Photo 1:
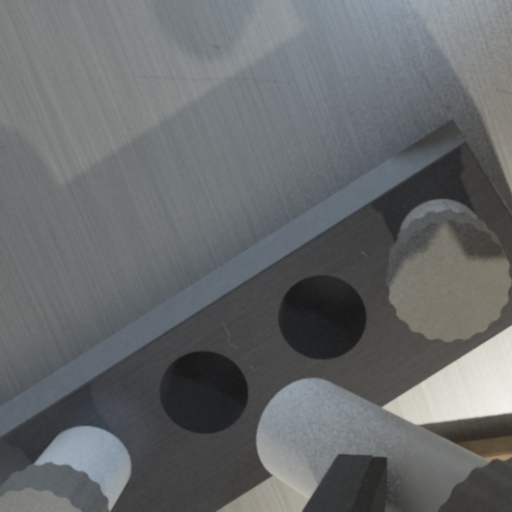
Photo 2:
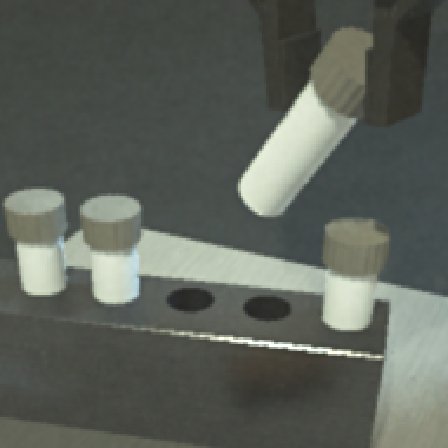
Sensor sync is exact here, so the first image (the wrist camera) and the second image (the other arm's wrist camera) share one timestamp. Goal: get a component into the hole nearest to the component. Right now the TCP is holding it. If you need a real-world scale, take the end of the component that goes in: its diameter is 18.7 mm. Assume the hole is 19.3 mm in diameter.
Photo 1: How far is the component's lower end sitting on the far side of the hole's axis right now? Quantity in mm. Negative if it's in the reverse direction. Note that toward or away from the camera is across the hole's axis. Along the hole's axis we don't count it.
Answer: 6.3
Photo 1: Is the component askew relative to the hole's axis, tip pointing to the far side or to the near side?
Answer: Far side
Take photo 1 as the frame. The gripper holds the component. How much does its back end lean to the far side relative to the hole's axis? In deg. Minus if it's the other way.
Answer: -10
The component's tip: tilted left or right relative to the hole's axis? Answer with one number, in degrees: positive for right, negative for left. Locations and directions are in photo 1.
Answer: -33
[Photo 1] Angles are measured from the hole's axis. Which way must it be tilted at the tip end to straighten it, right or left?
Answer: right
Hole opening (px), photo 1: (322, 317)
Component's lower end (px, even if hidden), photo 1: (301, 428)
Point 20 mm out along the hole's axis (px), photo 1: (315, 344)
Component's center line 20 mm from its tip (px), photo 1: (363, 463)
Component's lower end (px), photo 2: (261, 195)
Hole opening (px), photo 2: (267, 308)
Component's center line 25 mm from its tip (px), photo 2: (296, 149)
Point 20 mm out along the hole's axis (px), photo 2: (269, 262)
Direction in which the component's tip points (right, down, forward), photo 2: [-0.38, 0.38, 0.84]
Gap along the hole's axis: 49.0 mm
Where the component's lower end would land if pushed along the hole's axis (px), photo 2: (255, 313)
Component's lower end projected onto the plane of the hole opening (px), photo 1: (321, 345)
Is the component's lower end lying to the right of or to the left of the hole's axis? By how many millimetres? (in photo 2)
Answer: Left, 4.4 mm
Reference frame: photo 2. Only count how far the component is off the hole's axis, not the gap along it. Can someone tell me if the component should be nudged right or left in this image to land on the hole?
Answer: It should be nudged right.
